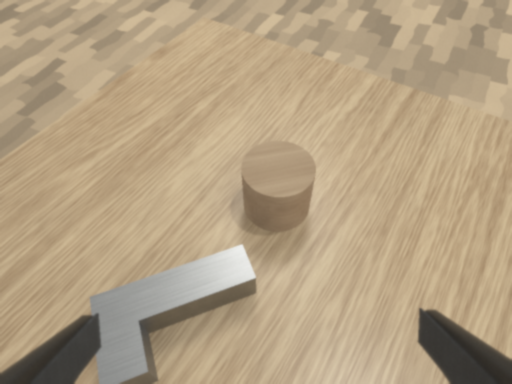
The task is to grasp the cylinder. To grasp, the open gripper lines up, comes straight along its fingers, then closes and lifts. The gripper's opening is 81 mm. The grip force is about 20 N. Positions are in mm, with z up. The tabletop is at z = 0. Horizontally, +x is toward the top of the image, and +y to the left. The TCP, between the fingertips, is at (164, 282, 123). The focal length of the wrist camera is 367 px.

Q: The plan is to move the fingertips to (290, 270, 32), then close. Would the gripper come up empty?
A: No

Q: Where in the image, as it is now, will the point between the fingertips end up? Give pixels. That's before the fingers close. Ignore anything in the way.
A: (277, 176)

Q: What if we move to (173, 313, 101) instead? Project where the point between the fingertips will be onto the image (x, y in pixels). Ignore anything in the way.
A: (163, 321)

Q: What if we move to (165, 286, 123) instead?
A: (244, 323)

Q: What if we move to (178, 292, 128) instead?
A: (224, 267)

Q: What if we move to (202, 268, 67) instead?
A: (292, 278)
